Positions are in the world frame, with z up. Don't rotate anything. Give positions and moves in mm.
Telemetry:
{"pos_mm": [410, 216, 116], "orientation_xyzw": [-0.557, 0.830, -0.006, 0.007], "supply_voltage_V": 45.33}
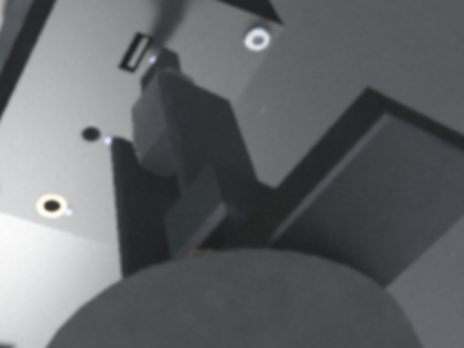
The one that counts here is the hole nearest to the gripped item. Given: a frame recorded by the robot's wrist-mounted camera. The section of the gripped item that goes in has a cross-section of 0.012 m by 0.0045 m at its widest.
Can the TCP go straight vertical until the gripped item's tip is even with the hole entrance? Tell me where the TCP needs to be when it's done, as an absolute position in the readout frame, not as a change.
[410, 216, 111]
